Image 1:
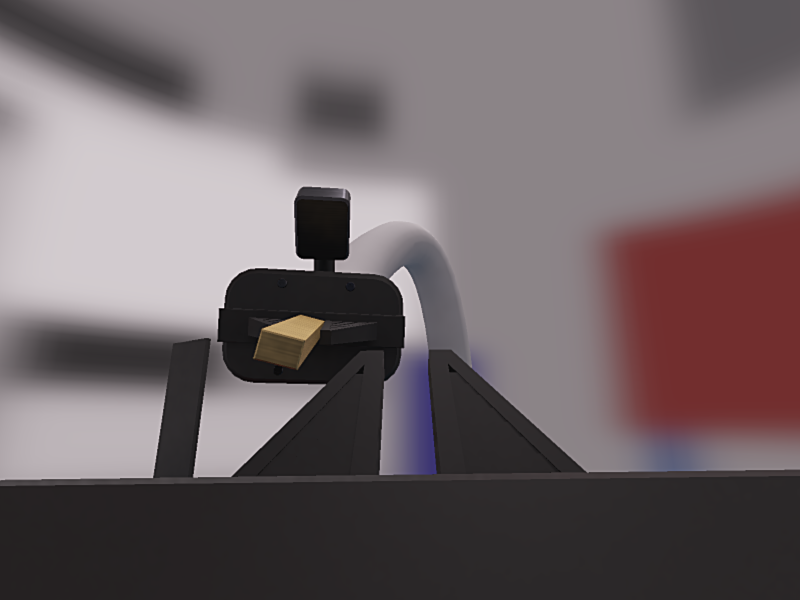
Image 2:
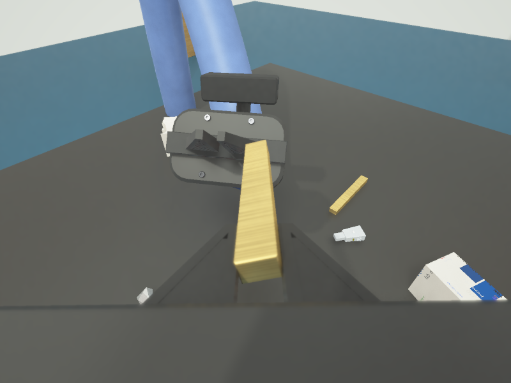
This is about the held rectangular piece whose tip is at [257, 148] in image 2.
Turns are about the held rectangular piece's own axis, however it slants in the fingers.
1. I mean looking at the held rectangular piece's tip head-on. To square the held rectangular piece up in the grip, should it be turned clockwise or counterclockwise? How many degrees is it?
counterclockwise, 13°

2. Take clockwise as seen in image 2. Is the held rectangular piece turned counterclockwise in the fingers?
yes

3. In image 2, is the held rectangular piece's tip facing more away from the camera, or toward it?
away

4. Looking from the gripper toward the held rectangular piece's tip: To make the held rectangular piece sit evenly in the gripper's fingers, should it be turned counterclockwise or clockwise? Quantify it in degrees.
clockwise, 13°
